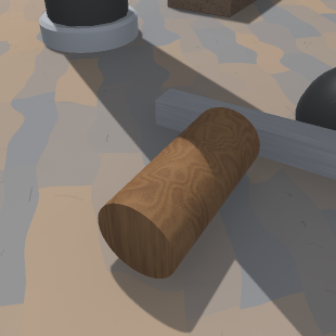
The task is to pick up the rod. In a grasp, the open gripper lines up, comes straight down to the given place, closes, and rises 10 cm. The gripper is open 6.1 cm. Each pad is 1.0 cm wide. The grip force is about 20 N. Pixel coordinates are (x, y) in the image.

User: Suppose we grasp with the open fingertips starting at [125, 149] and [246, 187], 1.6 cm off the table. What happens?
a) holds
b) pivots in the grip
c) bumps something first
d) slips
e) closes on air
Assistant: a
